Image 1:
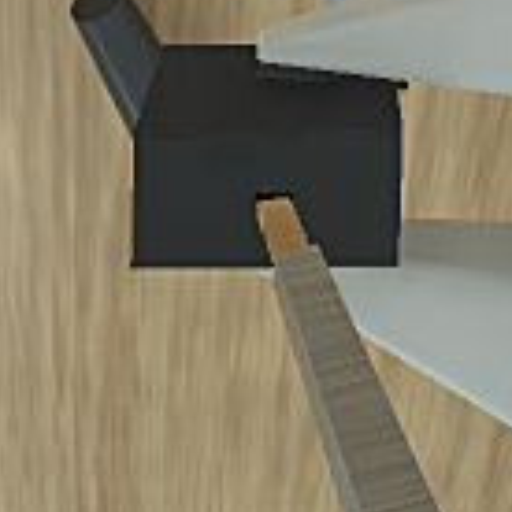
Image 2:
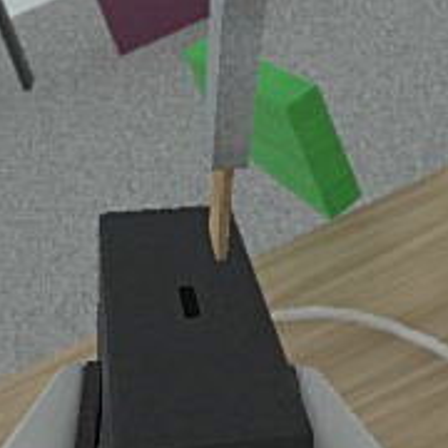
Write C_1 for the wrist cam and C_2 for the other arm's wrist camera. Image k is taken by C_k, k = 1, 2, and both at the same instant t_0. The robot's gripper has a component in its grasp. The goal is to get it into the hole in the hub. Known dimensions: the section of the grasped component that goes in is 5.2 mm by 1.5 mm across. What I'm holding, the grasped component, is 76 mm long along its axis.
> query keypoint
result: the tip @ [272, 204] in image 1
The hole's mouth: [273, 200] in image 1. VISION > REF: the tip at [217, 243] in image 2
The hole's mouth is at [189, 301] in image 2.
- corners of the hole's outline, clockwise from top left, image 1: [255, 193], [293, 193], [292, 207], [254, 207]
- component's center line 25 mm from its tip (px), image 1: [314, 315]
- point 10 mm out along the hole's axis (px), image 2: [189, 225]
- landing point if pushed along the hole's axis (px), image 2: [216, 299]
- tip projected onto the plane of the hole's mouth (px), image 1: [274, 176]
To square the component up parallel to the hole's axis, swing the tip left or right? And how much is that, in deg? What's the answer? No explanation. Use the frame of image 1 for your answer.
15 deg right
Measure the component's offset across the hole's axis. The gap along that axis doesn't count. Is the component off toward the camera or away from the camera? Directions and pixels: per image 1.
toward the camera
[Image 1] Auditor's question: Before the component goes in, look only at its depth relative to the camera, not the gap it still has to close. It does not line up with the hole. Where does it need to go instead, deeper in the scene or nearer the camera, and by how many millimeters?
Deeper in the scene, 3.8 mm
